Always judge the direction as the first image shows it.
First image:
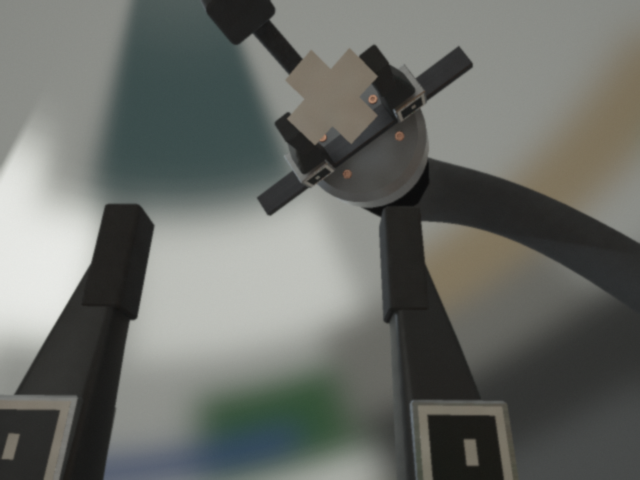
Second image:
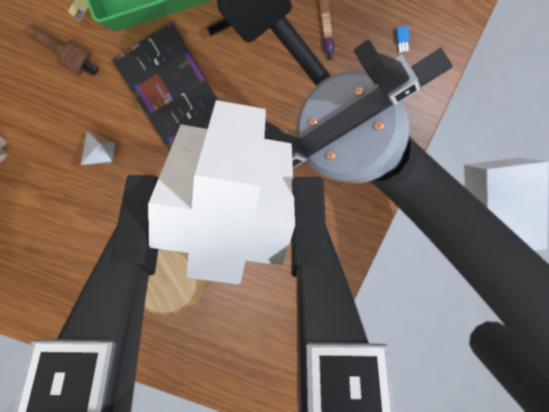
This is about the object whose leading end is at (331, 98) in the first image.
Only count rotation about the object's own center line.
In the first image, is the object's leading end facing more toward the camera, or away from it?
toward
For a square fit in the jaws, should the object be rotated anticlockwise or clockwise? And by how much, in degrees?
clockwise, 11°
